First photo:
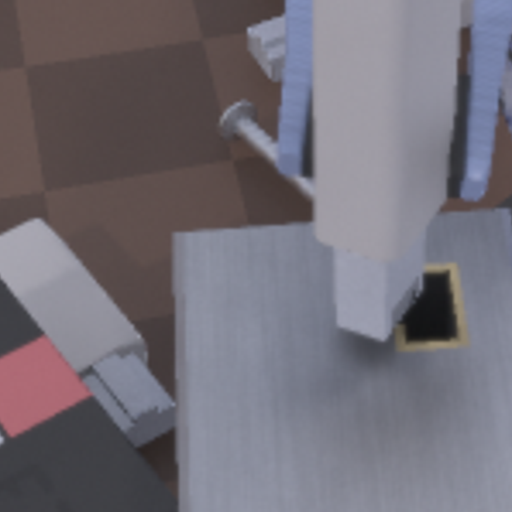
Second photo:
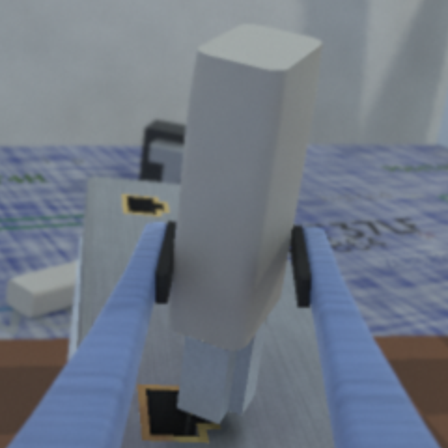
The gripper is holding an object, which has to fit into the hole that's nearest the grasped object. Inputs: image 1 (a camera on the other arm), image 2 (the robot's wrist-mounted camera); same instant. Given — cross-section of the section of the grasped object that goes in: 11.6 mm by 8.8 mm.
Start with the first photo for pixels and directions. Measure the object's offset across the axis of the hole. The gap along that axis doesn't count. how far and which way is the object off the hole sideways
6.1 mm left
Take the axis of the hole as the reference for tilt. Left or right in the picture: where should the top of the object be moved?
Left
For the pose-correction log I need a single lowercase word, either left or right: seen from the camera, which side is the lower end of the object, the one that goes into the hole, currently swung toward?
left
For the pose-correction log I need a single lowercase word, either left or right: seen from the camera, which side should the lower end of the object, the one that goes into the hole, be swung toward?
right
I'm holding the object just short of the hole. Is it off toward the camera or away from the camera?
It's off toward the camera.
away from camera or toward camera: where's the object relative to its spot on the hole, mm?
toward camera, 2.2 mm
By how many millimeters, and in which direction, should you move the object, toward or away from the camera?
2.2 mm away from the camera
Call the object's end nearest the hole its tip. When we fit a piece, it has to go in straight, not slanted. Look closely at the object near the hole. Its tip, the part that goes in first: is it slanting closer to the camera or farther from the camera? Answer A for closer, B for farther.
A
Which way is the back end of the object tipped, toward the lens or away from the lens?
Away from the lens
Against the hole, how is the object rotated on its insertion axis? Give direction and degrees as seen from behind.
Clockwise 31°
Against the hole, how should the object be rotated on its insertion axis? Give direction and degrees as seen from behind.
Anticlockwise 31°
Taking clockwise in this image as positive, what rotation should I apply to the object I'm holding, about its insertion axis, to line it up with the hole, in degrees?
-31°
